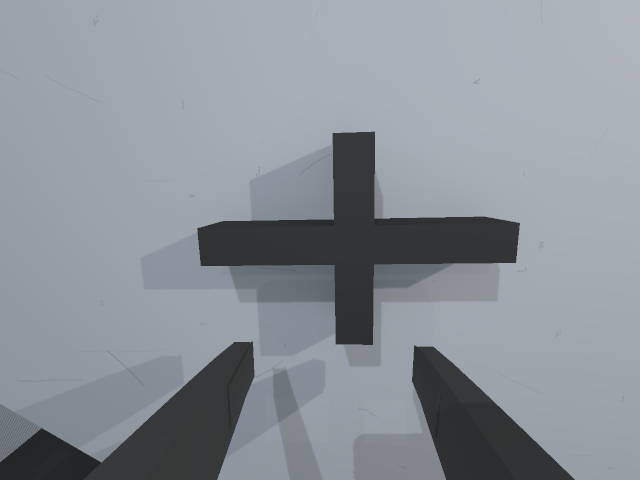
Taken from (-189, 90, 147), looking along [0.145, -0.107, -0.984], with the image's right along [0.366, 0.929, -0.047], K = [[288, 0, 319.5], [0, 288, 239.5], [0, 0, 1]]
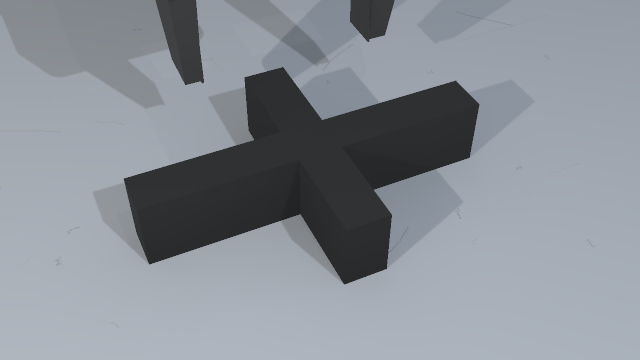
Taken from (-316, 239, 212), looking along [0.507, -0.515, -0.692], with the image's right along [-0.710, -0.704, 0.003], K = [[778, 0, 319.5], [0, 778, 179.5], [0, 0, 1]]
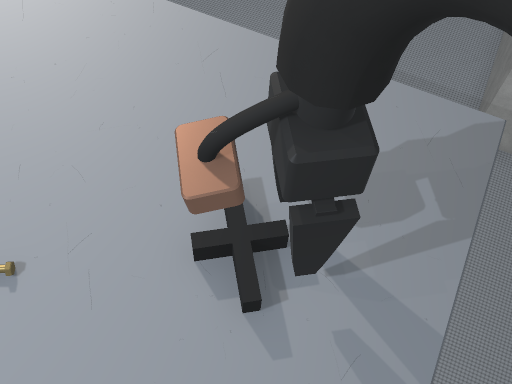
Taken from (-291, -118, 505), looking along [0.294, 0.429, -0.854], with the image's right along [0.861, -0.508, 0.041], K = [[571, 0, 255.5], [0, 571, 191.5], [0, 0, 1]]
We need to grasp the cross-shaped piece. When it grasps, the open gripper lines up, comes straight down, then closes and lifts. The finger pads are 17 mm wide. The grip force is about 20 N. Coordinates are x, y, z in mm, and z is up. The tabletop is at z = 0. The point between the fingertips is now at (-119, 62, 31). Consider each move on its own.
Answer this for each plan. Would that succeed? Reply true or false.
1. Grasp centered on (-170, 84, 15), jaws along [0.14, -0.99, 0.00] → false
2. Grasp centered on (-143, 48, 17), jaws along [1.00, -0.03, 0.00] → false
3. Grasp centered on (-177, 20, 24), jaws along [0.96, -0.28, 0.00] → true
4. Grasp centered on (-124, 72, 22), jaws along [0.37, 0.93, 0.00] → true
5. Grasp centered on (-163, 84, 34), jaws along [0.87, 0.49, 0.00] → false
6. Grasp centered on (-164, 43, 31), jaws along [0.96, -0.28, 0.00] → false
